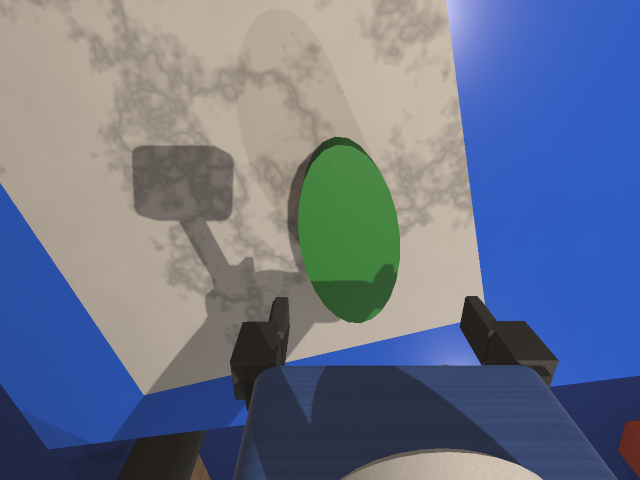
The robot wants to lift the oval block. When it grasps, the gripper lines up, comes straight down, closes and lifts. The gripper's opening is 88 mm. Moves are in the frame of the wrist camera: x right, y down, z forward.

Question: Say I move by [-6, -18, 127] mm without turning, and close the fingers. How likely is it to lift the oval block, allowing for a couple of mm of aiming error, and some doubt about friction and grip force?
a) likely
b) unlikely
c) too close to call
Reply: a

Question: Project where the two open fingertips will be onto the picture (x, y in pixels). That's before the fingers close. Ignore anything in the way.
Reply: [295, 261] and [396, 261]

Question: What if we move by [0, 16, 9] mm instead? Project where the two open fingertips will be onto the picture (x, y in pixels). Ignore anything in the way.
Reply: [290, 338] and [454, 338]

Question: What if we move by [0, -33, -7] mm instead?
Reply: [288, 248] and [467, 247]
